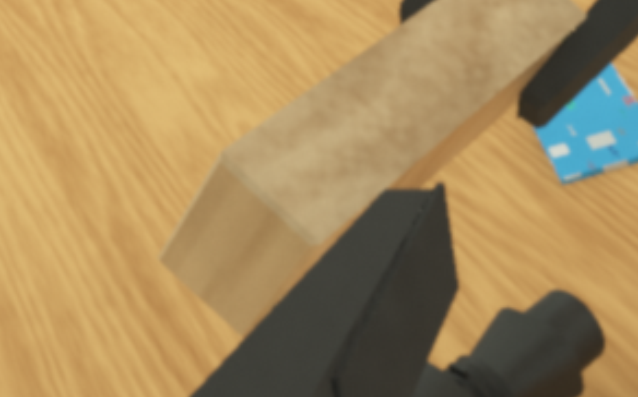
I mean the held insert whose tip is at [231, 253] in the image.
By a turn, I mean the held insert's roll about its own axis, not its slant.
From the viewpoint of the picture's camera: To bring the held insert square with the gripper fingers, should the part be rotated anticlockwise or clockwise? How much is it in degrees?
11° anticlockwise
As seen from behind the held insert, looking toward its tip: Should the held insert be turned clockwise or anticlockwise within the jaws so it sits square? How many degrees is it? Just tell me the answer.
11° clockwise
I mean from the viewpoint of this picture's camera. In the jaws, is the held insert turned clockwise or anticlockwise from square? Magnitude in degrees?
11° clockwise
